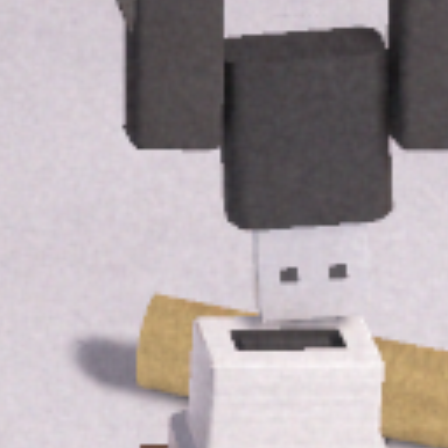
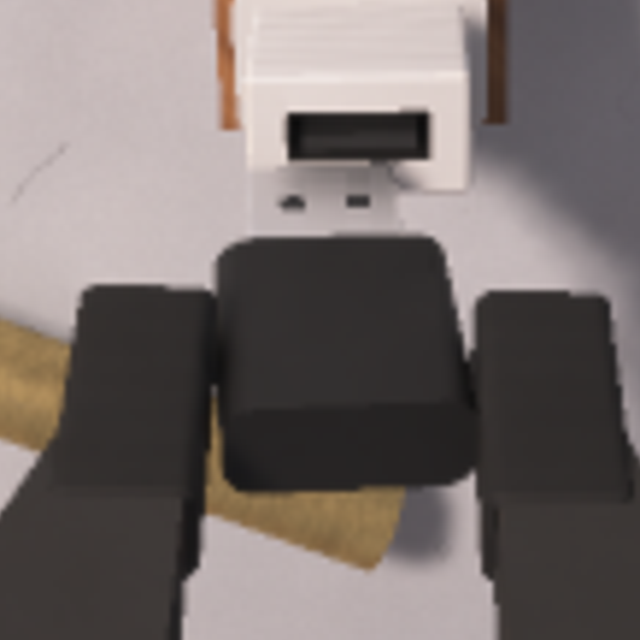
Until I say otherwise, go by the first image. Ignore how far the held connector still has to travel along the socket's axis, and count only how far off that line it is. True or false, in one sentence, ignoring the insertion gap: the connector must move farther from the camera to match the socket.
False, it must not move farther from the camera.
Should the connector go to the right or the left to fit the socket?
It should go to the left.
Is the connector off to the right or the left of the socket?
It's off to the right.
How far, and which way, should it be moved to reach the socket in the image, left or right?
2.4 mm left
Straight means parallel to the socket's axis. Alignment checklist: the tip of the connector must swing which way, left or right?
left
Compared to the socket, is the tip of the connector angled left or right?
Right.
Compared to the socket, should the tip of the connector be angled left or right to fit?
Left.
